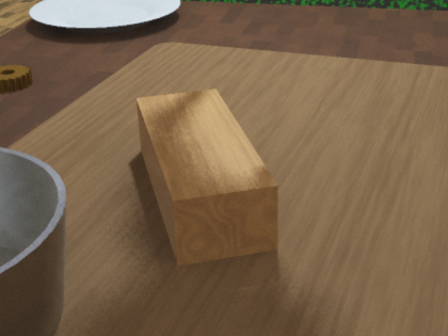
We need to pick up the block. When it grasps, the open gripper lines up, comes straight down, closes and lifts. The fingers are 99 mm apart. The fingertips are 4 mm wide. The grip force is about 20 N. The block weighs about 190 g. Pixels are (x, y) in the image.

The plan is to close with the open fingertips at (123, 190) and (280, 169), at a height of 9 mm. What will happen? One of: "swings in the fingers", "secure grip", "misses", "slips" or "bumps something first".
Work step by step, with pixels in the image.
Way in: clear.
The fingers overlap it by 30 mm from their tips.
Width at the pads: 54 mm
Once gripped, the pads press on it head-on.
Weight: about 190 g
Center of mass: (199, 165), 2 mm horizontally from the middle of where it's gripped
The pads can hold that.
Answer: secure grip
